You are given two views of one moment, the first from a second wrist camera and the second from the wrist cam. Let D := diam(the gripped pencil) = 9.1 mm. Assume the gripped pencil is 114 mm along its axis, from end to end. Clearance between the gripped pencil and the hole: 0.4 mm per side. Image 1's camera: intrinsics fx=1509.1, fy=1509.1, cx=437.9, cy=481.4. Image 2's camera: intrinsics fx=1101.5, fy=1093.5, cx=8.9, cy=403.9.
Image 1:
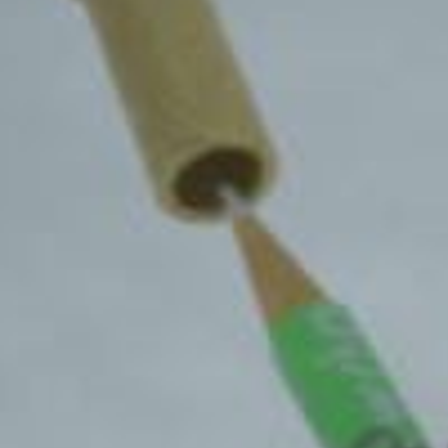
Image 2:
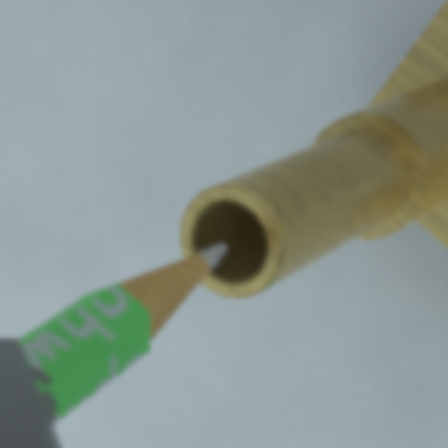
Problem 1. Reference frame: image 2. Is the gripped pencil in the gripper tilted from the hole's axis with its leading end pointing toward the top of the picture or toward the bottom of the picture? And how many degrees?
up, 5.8 degrees

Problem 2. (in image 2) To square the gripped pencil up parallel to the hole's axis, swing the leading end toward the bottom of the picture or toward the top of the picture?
down

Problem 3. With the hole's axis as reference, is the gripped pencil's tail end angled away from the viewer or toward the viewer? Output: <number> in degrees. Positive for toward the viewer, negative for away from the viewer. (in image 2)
-3.6
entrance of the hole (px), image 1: [219, 182]
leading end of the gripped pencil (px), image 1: [224, 188]
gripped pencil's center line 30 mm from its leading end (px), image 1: [345, 396]
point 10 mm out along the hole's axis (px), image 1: [247, 253]
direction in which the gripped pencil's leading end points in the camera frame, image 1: [-0.45, -0.76, 0.47]
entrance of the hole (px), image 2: [228, 243]
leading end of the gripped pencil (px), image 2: [223, 248]
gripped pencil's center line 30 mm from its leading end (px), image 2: [67, 358]
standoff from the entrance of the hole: 0.0011 m
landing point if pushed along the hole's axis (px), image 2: [227, 245]
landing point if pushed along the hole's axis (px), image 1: [221, 181]

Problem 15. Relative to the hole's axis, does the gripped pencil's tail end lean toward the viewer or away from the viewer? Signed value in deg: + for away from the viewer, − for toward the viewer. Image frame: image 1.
-2.1
